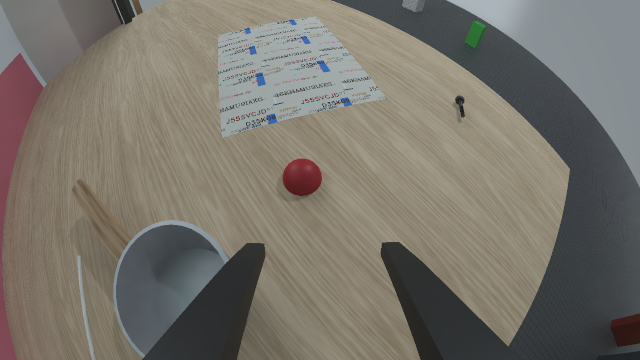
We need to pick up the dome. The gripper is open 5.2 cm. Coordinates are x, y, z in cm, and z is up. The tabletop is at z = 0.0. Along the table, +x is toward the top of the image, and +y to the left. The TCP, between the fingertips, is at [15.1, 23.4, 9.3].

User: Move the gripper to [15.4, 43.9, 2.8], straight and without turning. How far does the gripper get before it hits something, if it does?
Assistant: About 14.7 cm

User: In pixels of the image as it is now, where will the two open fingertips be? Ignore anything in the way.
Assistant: [94, 235] and [124, 242]
